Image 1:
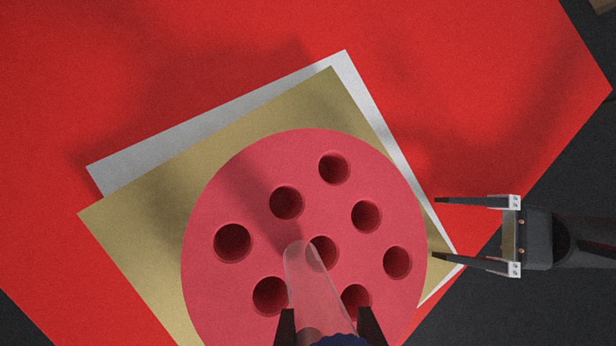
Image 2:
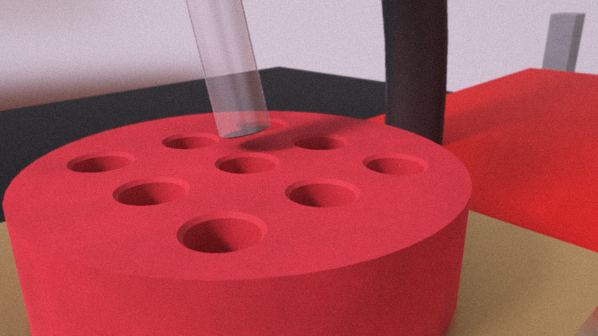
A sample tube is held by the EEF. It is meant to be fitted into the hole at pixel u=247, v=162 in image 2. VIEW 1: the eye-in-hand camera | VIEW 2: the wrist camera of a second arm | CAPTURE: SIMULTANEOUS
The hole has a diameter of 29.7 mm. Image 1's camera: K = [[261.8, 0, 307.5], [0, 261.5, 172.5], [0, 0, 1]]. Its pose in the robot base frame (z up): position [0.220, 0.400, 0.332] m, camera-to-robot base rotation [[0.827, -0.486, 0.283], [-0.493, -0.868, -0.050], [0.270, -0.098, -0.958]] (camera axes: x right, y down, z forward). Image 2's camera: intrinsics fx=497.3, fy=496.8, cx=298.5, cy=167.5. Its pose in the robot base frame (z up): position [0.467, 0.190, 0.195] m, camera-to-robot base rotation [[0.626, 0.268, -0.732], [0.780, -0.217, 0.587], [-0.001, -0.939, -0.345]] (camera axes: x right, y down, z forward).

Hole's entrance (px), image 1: (321, 253)
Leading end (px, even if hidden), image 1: (300, 256)
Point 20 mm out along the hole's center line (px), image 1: (329, 257)
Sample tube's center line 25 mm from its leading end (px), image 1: (304, 270)
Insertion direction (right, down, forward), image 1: [-0.27, 0.10, 0.96]
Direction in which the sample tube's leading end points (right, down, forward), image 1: [-0.15, -0.09, 0.98]
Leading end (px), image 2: (245, 132)
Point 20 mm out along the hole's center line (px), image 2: (245, 125)
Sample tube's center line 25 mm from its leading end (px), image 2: (234, 87)
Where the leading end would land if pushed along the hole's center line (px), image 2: (246, 149)
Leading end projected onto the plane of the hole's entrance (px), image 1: (297, 254)
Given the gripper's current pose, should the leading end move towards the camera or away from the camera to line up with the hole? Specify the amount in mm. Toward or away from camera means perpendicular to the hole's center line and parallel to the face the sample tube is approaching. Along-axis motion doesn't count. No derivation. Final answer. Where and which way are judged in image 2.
21.9 mm towards
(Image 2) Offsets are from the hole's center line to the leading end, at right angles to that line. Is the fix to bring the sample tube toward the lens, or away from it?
Toward the lens, 21.9 mm.
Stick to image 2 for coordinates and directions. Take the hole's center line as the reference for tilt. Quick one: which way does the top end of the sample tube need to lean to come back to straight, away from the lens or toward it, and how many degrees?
Toward the lens, 6°
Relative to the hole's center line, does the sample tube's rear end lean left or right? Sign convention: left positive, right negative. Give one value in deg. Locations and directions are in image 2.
11
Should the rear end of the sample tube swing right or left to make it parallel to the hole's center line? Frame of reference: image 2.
Right
